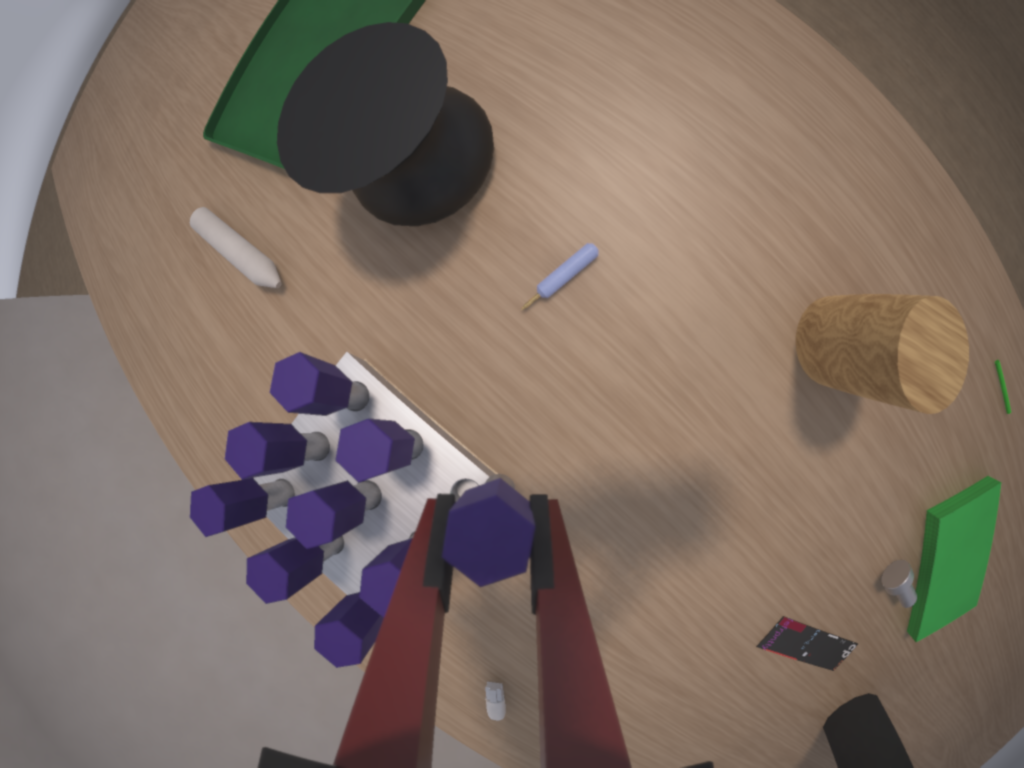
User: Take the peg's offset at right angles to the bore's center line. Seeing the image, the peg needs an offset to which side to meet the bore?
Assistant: The left

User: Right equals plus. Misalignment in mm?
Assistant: 17 mm

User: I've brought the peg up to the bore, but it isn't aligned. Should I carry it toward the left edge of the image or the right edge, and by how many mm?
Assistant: The left edge, 17 mm

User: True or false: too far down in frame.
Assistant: False

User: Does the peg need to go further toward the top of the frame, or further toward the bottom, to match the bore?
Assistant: Further toward the bottom
